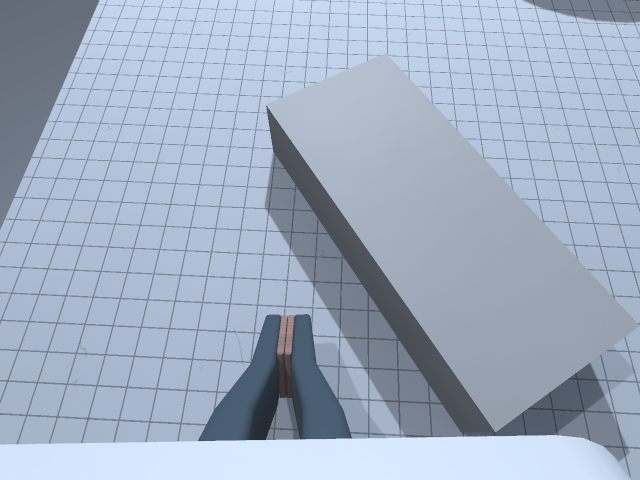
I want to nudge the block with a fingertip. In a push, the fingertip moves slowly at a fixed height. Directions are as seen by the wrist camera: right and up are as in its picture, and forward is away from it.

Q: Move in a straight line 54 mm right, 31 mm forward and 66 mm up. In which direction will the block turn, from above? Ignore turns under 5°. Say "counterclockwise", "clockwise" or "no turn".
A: clockwise
